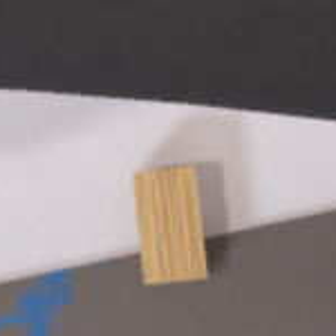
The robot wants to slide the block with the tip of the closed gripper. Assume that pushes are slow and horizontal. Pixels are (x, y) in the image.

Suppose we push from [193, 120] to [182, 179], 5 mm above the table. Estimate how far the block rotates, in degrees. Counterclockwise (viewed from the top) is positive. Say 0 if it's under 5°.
0

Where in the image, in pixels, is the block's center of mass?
[169, 226]

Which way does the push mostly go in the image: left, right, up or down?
down
